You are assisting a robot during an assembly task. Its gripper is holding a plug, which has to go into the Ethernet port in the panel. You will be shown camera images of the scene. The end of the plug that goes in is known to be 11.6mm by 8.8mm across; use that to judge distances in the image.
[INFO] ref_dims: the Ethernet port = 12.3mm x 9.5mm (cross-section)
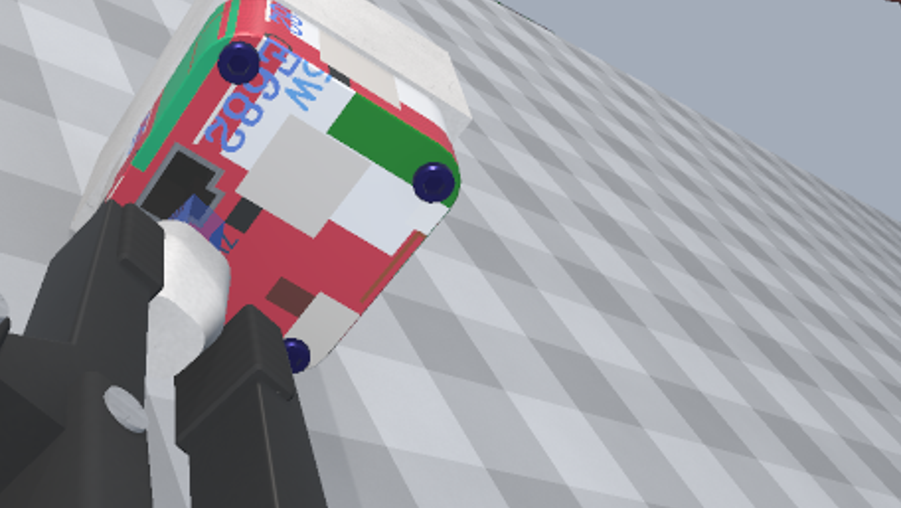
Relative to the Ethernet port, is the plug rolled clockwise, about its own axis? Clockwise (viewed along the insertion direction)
Yes

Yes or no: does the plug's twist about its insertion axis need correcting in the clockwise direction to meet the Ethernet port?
No

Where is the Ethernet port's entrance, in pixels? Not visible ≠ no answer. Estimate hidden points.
(177, 190)

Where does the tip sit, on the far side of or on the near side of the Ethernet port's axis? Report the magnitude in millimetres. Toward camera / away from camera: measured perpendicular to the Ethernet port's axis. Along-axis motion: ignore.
2.7 mm to the far side

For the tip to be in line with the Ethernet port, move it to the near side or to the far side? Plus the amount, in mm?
2.7 mm to the near side

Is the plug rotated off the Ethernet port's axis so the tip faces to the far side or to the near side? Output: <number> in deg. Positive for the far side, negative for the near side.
5.0

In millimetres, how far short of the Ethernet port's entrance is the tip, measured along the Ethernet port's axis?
8.2 mm

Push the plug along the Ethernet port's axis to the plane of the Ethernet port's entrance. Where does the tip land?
(189, 207)

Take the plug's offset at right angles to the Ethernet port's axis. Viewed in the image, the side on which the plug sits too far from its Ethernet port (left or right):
Right

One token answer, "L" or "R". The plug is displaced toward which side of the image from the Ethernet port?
R

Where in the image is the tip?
(184, 231)

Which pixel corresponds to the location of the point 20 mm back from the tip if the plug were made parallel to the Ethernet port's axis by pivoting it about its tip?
(171, 296)

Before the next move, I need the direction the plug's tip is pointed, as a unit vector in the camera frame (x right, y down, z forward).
[0.11, -0.39, 0.91]

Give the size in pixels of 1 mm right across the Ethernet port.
6.1

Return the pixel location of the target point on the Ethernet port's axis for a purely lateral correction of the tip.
(172, 212)
